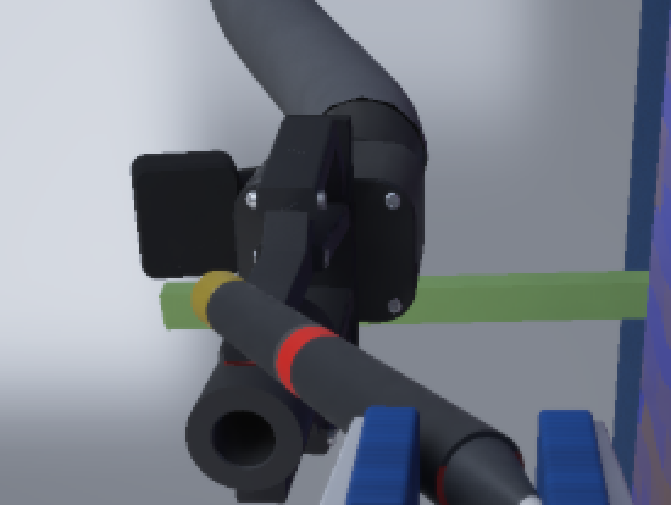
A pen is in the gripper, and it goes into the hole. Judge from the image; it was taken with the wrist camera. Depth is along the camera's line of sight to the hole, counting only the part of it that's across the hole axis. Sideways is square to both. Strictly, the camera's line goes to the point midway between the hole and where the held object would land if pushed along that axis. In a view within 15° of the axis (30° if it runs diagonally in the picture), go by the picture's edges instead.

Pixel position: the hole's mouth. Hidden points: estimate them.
(244, 439)

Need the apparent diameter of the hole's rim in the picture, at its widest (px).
63 px

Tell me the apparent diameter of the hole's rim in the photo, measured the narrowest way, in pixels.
55 px

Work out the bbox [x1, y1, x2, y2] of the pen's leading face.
[195, 274, 240, 320]

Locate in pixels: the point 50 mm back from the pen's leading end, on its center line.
(305, 357)

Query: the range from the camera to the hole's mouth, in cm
25.2 cm

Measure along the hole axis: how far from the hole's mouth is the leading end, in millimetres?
14 mm

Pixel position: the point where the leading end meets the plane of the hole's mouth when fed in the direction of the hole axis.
(232, 274)

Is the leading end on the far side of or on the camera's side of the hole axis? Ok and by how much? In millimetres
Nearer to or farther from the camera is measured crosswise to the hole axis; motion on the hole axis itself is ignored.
camera's side, 33 mm

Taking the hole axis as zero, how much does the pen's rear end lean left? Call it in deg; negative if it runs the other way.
-20

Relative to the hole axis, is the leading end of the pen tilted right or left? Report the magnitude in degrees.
left, 20°

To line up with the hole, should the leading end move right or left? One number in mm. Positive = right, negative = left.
17

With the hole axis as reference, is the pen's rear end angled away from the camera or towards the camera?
towards

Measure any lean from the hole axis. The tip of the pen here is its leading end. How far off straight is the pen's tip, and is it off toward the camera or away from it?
21°, away from the camera
